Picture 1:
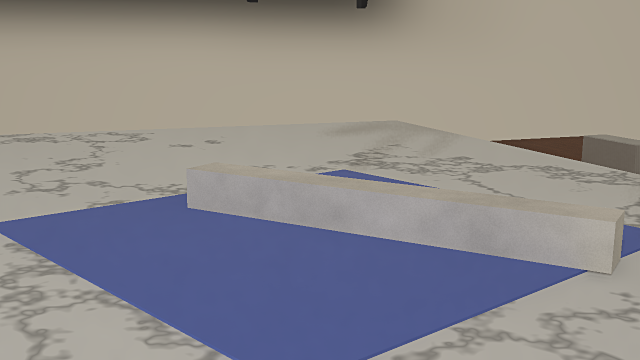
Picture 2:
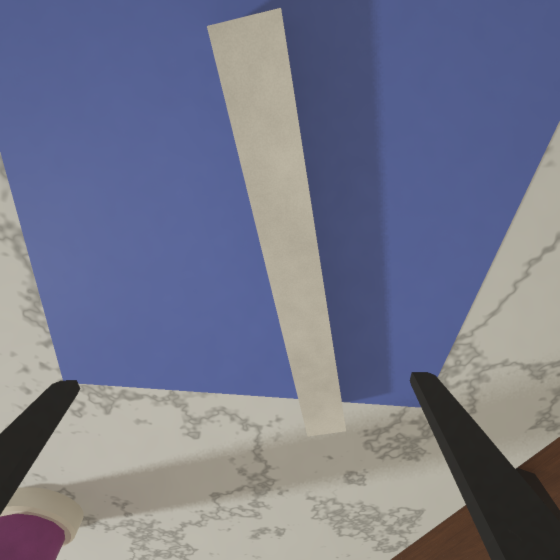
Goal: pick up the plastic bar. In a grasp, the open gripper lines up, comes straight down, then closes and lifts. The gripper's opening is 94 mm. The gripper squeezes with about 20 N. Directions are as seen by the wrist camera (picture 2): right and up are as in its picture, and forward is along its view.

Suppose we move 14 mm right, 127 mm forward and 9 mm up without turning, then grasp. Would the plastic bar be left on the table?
No

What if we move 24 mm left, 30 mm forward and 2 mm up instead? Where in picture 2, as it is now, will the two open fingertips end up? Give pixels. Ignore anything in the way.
[61, 353] and [314, 347]

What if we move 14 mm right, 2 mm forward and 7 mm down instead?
[130, 406] and [454, 398]

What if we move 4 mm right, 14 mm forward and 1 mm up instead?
[116, 366] and [406, 360]
